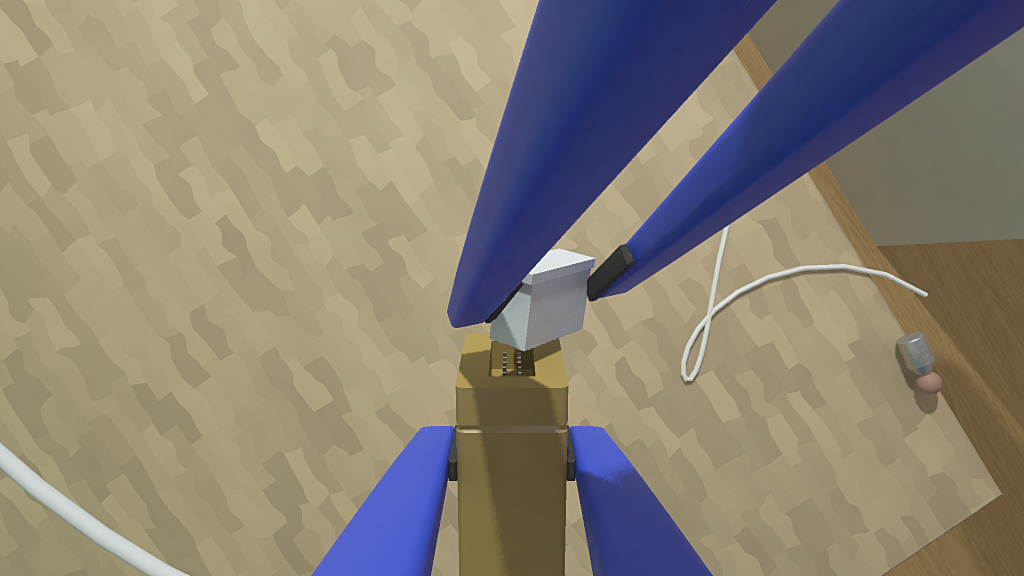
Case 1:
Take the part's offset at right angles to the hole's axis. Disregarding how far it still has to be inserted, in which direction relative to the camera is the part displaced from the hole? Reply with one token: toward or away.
away
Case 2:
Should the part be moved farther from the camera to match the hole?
No
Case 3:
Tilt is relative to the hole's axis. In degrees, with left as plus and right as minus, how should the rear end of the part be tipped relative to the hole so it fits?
+6°
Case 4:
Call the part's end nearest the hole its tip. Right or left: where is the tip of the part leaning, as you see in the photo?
left
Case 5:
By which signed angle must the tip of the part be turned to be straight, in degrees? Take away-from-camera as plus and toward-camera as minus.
-2°
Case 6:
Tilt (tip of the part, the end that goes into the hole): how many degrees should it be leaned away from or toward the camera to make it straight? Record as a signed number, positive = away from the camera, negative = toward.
-2°
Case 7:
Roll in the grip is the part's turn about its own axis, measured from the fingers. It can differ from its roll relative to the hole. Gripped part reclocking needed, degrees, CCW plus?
-27°
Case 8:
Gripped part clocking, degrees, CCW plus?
+27°
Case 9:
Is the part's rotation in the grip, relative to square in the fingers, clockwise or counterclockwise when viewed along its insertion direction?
Counterclockwise
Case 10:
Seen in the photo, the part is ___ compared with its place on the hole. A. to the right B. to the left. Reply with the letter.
A
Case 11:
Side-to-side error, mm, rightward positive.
5 mm
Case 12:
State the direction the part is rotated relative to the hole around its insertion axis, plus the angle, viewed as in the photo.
clockwise, 37°
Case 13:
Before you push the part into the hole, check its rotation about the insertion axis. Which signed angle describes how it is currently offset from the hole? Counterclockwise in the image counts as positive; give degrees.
-37°
